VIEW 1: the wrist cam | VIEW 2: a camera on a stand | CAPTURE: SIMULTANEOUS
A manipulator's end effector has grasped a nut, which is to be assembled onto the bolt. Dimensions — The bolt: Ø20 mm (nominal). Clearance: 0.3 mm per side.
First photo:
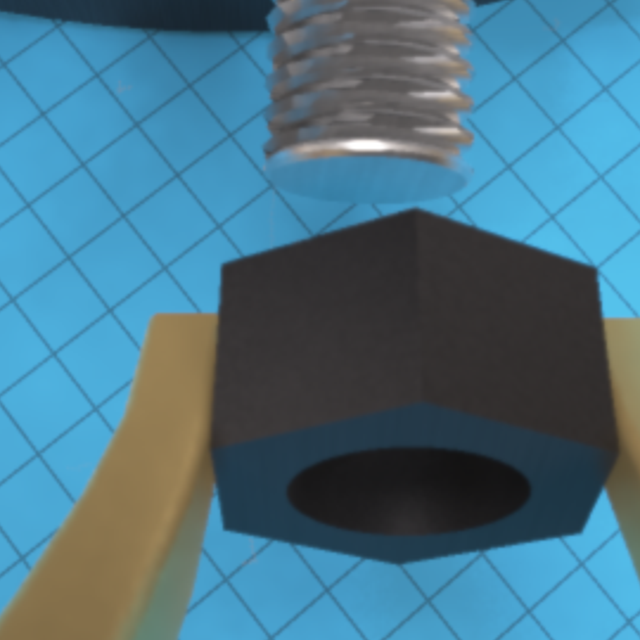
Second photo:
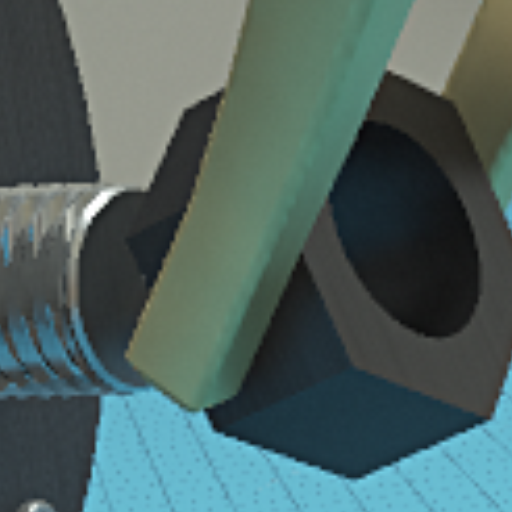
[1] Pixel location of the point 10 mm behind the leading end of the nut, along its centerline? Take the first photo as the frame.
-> [406, 416]
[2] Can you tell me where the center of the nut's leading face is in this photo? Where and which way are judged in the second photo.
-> [267, 297]
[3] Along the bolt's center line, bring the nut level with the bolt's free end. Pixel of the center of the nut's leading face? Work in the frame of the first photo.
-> [405, 188]
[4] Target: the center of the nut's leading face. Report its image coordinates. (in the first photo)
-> [403, 314]
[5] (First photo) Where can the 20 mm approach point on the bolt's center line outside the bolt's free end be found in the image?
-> [361, 402]
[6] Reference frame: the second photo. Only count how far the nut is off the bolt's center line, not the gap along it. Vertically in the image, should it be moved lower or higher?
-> Higher
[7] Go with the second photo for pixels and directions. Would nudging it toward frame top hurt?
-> No
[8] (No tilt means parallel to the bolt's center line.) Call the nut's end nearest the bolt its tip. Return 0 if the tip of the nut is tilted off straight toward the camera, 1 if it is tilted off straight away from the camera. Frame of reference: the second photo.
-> 1
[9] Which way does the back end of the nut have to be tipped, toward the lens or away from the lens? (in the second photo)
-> Away from the lens
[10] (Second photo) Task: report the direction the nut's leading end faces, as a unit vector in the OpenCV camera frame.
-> [-0.76, 0.27, 0.59]
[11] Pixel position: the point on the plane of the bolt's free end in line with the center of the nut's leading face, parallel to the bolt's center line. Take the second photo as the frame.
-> [164, 300]
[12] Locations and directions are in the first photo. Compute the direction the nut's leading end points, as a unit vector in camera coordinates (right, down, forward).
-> [0.01, -0.82, 0.57]
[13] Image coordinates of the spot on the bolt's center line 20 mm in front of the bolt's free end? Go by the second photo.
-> [315, 283]
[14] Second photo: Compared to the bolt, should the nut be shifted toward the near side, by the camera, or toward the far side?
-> Toward the near side, 3.9 mm.
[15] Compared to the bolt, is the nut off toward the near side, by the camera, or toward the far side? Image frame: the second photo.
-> Toward the far side, 3.9 mm.
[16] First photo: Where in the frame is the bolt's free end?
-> [367, 181]
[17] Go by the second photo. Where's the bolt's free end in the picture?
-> [138, 288]
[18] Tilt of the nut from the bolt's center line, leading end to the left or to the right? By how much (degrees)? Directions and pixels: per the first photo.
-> 2 degrees left
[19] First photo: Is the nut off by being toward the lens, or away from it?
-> Away from the lens, 2.1 mm.
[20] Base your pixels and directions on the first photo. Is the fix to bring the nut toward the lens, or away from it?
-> Toward the lens, 2.1 mm.
